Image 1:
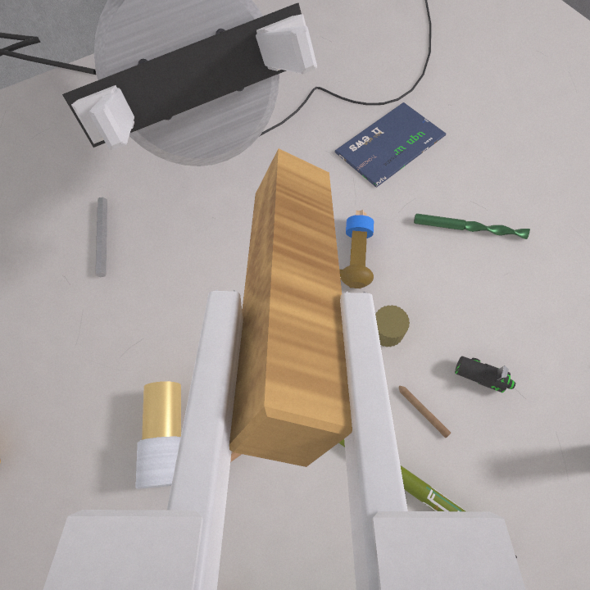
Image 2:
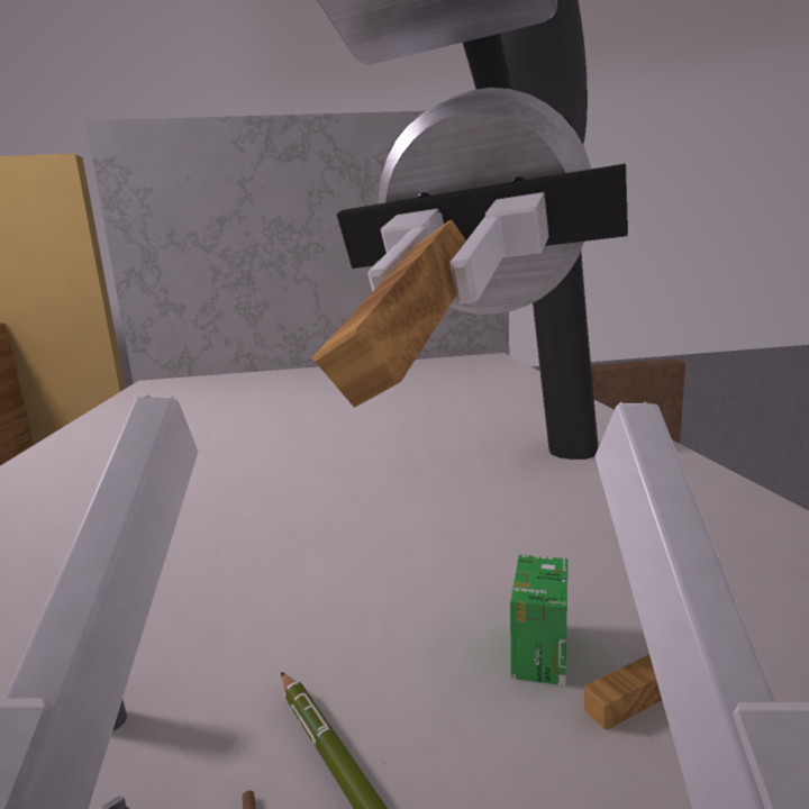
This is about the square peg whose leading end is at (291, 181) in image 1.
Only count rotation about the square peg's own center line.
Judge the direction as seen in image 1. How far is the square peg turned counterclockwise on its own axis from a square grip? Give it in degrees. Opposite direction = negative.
-26

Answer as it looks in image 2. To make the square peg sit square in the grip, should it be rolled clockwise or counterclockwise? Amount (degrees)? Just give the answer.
clockwise, 26°

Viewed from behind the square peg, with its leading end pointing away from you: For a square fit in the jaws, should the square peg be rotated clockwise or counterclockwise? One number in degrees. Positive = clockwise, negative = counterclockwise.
-26
